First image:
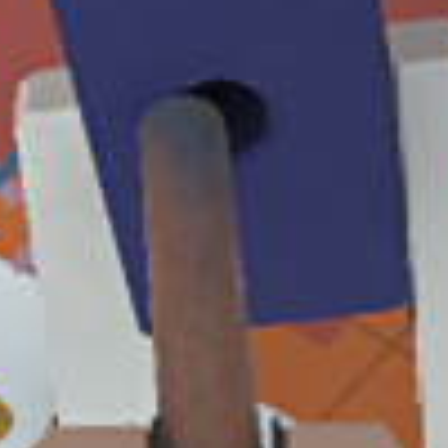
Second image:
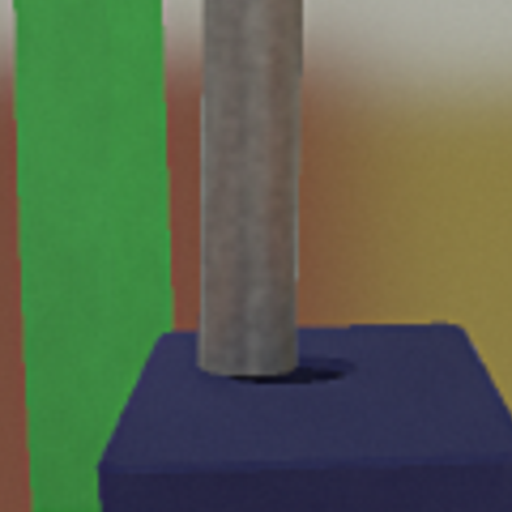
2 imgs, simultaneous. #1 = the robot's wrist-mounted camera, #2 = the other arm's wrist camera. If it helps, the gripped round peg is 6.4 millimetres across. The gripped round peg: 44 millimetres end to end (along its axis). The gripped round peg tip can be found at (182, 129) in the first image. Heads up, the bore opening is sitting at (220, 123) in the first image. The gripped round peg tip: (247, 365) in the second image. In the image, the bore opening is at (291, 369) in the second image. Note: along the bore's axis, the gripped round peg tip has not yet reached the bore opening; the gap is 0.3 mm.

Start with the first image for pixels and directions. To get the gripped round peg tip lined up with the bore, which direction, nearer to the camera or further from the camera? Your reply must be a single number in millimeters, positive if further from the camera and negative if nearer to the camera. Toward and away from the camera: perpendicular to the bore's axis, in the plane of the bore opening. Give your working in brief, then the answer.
The first image: tip at (182, 129), bore at (220, 123)
The second image: tip at (247, 365), bore at (291, 369)
Let g be the gap along the axis, d the offset away from the first image's camera, and s the offset to the right in the first image
s ≈ -2.9 mm
In the first image it looks 0.3 mm out along the axis: 0.63 g + 0.78 d + 0.01 s = 0.3
In the second image it looks 0.4 mm out along the axis: 0.98 g - 0.21 d - 0.03 s = 0.4
Solving: g = 0.3 mm, d = 0.1 mm
=> -0.1
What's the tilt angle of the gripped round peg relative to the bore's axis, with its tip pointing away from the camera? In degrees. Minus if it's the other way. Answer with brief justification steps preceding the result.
Tip at (182, 129)
20 mm back along its center line: (199, 318)
If it were straight, that would be at (184, 318)
The difference has a component of 0.4 px further from the camera
At about 10.43 px/mm, that's 0.4 / 10.43 = 0.0 mm
Its tail end leans asin(0.0 / 20) = 0° that way
=> 0
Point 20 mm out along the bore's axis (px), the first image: (227, 312)
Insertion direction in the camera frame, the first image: [-0.03, -0.75, 0.66]
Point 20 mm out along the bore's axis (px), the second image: (282, 66)
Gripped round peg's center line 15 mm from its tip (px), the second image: (250, 139)
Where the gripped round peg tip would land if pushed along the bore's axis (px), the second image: (247, 370)
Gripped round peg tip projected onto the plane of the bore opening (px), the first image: (182, 126)
